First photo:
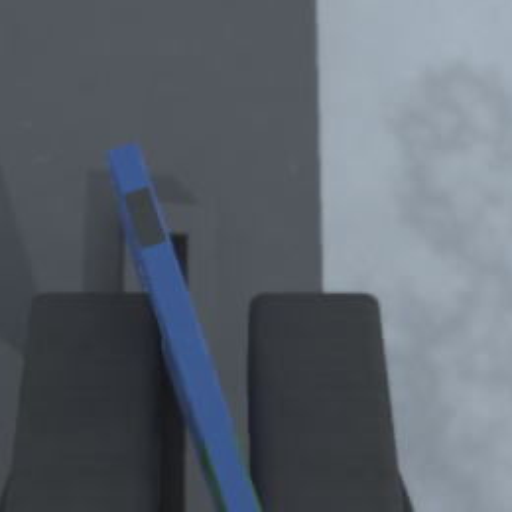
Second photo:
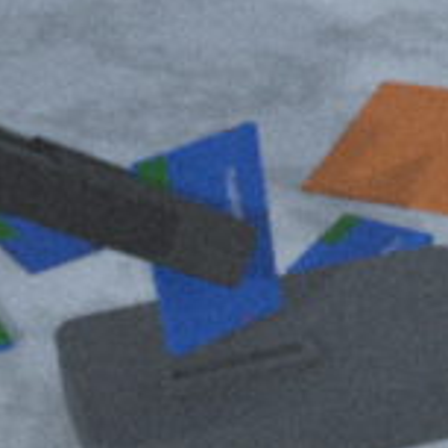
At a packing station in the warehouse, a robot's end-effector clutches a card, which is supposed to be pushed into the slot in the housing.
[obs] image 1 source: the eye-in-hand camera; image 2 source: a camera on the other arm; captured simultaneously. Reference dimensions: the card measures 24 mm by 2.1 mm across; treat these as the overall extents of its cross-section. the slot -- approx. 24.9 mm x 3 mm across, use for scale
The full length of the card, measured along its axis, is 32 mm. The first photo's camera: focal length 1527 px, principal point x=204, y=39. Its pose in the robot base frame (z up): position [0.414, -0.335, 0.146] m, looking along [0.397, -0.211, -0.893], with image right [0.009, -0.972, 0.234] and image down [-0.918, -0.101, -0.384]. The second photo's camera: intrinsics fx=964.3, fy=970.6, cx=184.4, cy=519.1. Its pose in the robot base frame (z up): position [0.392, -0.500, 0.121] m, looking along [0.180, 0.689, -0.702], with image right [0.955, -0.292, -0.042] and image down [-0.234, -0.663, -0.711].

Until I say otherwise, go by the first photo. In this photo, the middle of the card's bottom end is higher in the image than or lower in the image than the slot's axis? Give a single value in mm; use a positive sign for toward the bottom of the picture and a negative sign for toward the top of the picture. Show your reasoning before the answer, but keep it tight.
Leading end at x=187, y=384, slot at x=169, y=373
Gap along the axis ≈ 6.9 mm
Pushed straight in, it lands at x=168, y=399
Its miss has a component of 25.9 px toward the bottom of the picture
Scale that way ≈ 11.84 px/mm
Offset = 25.9 / 11.84 = 2.2 mm
So: 2.2
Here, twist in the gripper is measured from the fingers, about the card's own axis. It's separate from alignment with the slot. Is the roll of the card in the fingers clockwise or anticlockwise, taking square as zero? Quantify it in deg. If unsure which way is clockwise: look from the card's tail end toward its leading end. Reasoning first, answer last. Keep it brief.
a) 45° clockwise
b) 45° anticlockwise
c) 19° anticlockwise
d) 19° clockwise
Across its leading end, its midline runs from x=174, y=388 to x=199, y=380
Square in the fingers, that would run from x=174, y=384 to x=200, y=384
So it's rolled about 19° anticlockwise
So: c
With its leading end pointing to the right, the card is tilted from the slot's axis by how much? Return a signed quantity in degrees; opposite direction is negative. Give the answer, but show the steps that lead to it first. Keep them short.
Leading end at x=187, y=384
30 mm back along its center line: x=181, y=331
If it were straight, that would be at x=292, y=297
The difference has a component of 107.9 px to the left
At about 15.44 px/mm, that's 107.9 / 15.44 = 7.0 mm
Its tail end leans asin(7.0 / 30) = 13° that way, so its leading end points to the right
So: 13
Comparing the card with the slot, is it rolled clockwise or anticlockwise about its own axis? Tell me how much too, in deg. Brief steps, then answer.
Across its leading end, its midline runs from x=174, y=388 to x=199, y=380
Matched to the slot, that would run from x=174, y=384 to x=200, y=384
So it's rolled about 20° anticlockwise
So: 20° anticlockwise
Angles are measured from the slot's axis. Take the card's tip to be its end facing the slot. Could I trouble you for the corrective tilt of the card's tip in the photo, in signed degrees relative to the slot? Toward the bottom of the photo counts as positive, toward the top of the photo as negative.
+4°
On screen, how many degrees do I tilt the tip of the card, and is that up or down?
4°, down
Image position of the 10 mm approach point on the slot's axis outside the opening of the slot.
x=196, y=349
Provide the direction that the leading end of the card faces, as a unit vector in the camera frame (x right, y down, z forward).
[0.00, 0.32, 0.95]
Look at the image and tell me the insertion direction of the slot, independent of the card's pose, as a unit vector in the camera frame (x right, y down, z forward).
[-0.23, 0.38, 0.89]
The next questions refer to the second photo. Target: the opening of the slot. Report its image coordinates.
x=238, y=360
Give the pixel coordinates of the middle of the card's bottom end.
x=226, y=330
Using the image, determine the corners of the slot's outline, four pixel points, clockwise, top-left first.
x=170, y=369, x=299, y=341, x=305, y=350, x=175, y=379
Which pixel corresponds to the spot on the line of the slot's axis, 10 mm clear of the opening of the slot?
x=238, y=312
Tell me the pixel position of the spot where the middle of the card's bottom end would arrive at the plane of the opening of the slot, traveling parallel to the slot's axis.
x=227, y=362
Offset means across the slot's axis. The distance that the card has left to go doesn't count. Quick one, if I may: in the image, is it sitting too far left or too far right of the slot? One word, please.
left
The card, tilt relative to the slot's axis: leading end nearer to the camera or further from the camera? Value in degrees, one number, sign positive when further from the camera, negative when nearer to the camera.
-11
